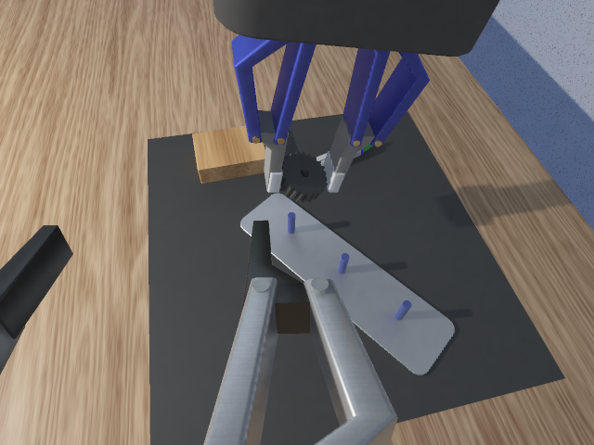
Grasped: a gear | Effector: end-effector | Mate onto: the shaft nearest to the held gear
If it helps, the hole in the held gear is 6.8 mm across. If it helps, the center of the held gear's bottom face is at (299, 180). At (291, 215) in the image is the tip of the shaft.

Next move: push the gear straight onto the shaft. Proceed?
Not yet. Swing the gear's rear end 21° to the left and 9° away from the viewer, pivoting on its leading end. Shift the gear 4.6 mm to the left and 2.1 mm toward the viewer. Then guide it straight on.
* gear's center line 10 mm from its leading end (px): (304, 174)
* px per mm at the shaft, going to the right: 1.2
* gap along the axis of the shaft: 42.2 mm
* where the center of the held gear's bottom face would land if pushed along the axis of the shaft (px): (297, 213)
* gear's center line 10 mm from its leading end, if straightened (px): (299, 171)
